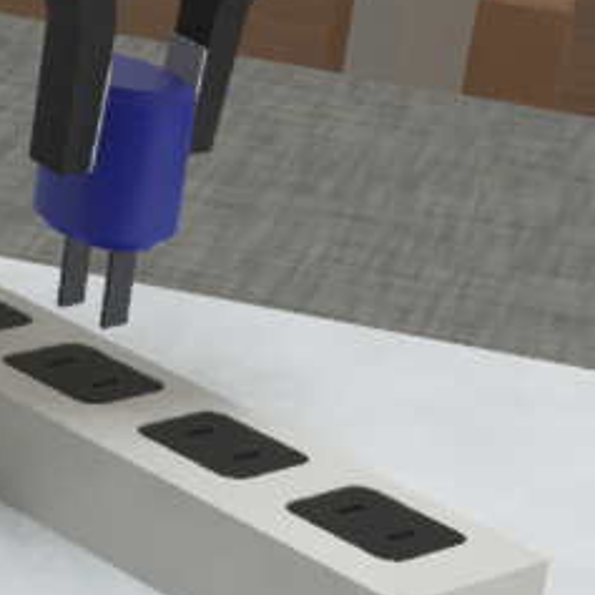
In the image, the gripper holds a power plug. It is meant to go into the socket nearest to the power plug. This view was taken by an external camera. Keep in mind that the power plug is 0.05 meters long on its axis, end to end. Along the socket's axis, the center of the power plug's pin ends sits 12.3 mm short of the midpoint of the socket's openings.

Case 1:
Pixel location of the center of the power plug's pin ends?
(91, 315)

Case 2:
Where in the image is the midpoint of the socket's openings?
(83, 372)

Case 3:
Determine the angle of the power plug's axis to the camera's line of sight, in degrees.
70

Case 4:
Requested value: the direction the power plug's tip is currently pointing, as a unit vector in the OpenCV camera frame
[-0.10, 0.90, 0.43]

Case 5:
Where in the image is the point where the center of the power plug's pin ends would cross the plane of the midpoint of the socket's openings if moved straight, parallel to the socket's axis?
(83, 372)

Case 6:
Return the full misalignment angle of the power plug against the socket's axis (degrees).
0
